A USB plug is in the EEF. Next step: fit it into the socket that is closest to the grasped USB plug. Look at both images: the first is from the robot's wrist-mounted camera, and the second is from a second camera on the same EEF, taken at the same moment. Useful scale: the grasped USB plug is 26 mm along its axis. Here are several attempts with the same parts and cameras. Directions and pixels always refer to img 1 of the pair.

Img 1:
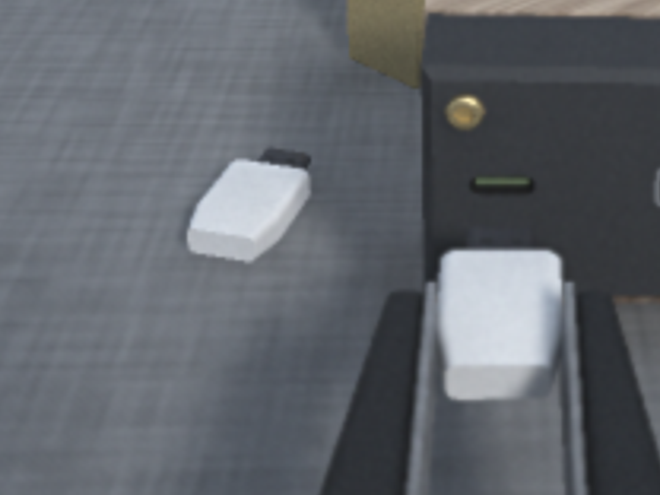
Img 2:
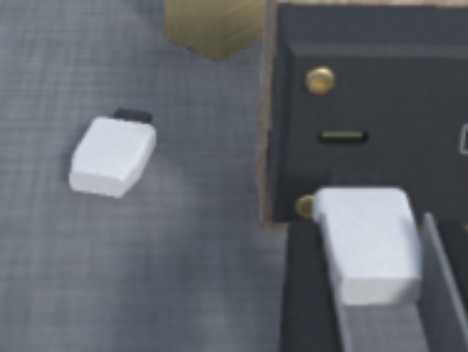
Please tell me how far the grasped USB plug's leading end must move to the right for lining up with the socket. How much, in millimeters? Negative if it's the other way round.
0.0
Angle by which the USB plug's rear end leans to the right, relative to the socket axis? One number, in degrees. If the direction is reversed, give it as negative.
0
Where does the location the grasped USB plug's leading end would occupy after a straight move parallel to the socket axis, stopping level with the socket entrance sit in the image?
(502, 185)

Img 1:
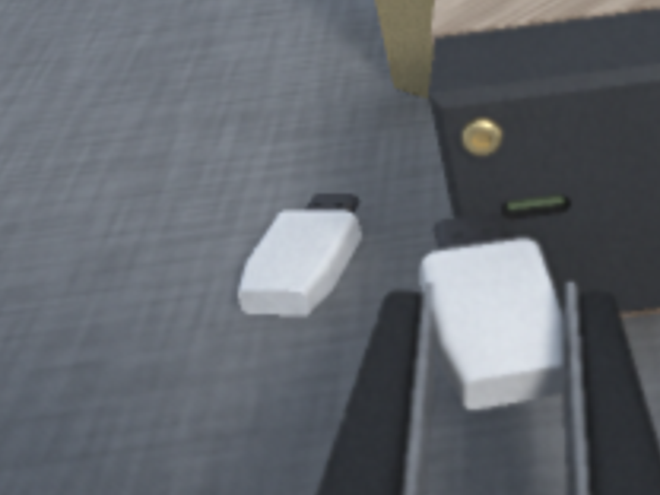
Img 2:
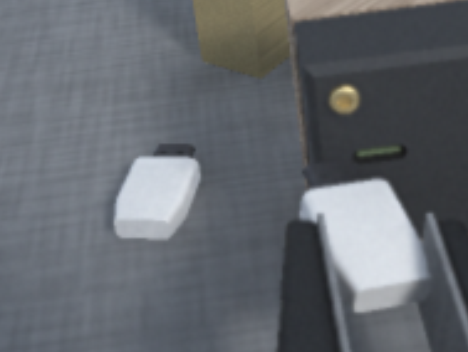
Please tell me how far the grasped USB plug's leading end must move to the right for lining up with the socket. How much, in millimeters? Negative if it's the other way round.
+8.2
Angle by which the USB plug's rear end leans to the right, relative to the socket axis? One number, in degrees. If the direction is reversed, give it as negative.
+13
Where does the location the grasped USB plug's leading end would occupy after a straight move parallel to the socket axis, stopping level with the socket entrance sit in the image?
(467, 217)

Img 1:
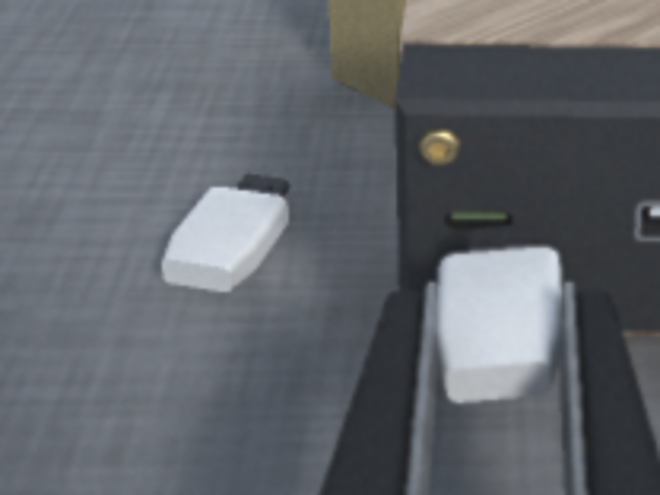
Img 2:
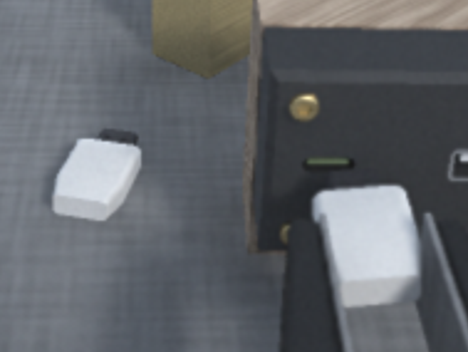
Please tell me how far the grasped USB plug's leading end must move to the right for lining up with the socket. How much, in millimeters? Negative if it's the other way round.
-2.8
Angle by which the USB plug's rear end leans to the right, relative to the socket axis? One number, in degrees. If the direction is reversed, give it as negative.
0
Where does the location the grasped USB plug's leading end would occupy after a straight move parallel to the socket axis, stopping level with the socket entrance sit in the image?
(501, 207)

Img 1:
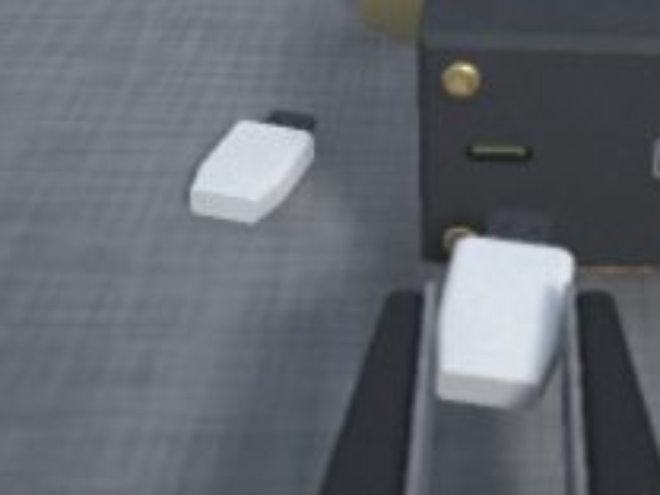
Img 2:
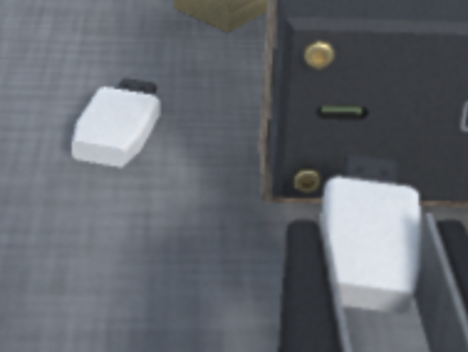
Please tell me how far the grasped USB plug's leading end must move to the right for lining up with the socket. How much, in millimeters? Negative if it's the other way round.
-3.4
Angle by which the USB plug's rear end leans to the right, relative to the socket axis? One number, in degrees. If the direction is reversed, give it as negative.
-6
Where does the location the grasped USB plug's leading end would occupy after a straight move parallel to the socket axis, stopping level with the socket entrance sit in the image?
(525, 164)

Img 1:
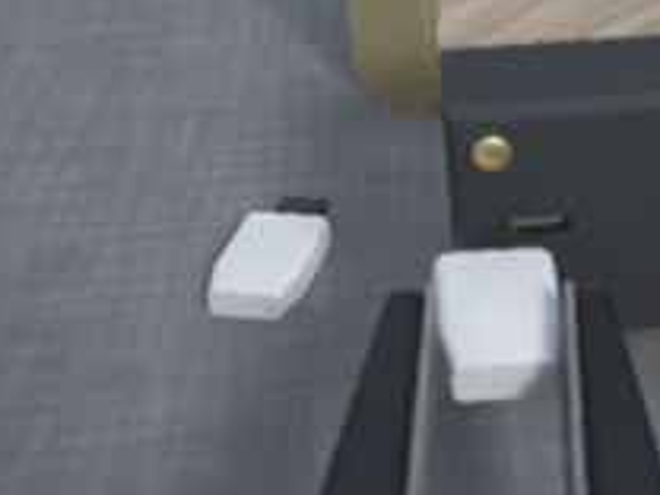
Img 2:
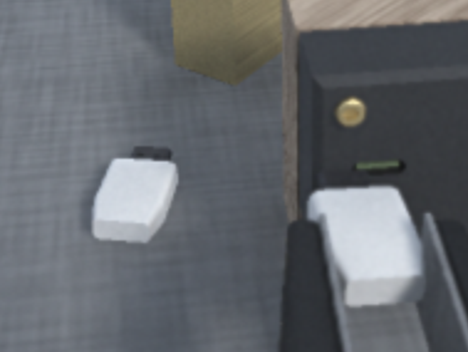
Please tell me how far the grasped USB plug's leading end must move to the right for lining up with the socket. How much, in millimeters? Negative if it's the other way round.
+5.8
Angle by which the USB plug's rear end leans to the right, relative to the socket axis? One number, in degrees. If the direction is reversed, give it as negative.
+3
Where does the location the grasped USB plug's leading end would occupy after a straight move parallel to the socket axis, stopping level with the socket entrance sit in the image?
(488, 232)
